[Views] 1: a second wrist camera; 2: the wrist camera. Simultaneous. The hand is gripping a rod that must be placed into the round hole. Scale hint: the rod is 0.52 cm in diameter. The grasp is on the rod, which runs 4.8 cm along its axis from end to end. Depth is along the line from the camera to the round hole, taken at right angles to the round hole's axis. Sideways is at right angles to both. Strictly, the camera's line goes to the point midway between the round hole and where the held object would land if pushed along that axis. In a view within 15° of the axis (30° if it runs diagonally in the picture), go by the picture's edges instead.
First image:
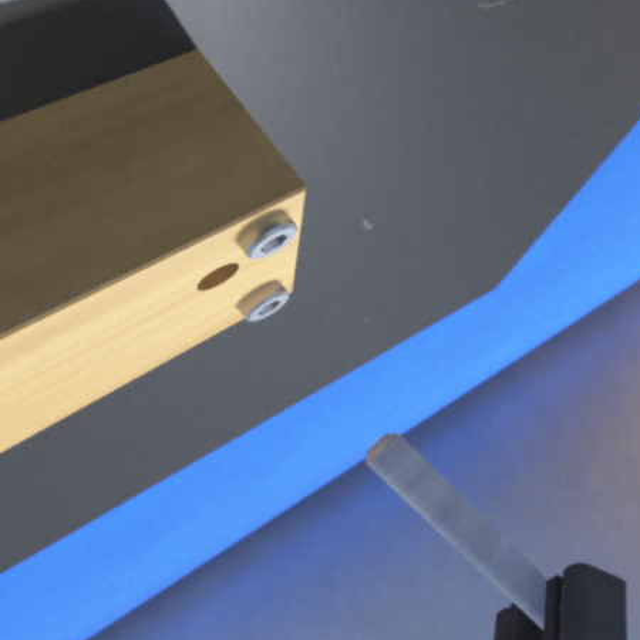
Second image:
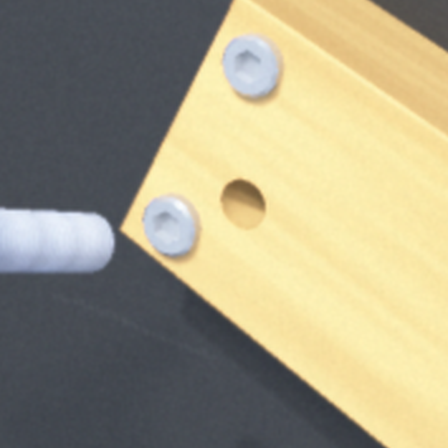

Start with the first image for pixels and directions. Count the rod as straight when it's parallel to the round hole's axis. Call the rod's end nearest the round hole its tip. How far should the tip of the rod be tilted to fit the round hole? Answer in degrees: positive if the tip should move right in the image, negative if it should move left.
+8°
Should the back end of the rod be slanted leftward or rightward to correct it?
It should be slanted leftward.
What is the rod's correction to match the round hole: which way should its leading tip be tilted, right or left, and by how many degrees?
Right, 8 degrees
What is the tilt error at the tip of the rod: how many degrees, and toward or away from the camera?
15° toward the camera
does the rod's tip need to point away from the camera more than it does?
yes
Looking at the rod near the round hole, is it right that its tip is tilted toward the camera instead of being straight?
Yes
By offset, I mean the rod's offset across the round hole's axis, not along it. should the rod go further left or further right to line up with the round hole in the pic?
further left
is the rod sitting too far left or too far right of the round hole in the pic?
too far right
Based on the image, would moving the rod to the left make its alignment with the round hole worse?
No
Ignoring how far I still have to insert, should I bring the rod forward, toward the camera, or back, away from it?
I should bring it forward.
